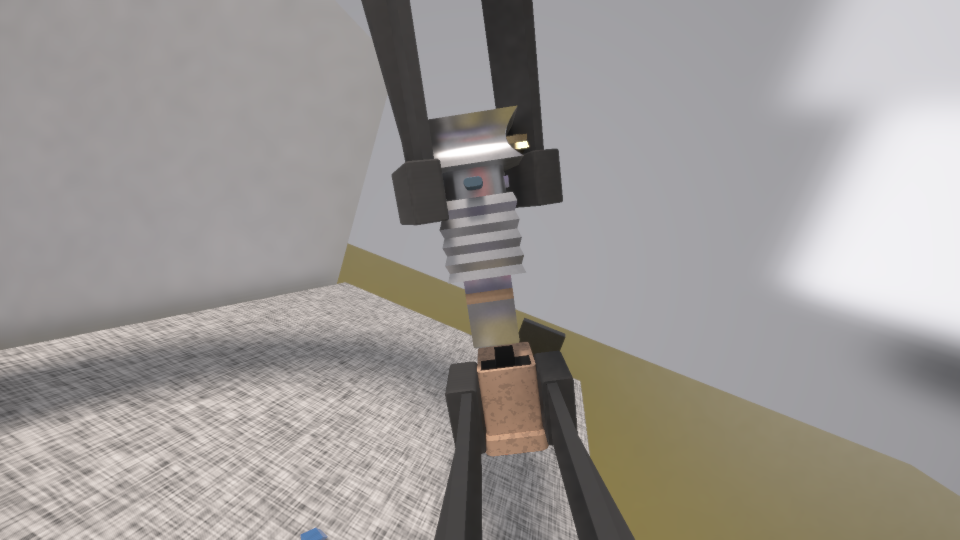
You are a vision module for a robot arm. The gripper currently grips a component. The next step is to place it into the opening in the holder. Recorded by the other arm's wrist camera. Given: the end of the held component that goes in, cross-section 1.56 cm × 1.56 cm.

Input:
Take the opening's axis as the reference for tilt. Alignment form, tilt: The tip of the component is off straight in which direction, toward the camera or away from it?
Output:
The tip is off straight by 4° toward the camera.
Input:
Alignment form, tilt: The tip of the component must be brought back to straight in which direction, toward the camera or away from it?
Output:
The tip must be brought back 4° away from the camera.
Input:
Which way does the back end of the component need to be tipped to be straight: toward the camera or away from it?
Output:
The back end needs to be tipped toward the camera.
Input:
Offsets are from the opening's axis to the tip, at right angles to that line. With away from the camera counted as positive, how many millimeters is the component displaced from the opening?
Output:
-3 mm
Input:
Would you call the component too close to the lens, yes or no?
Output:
Yes
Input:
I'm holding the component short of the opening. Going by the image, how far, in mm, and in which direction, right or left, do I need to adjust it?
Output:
2 mm, right
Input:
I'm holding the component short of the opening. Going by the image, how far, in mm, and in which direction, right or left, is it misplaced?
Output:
2 mm, left
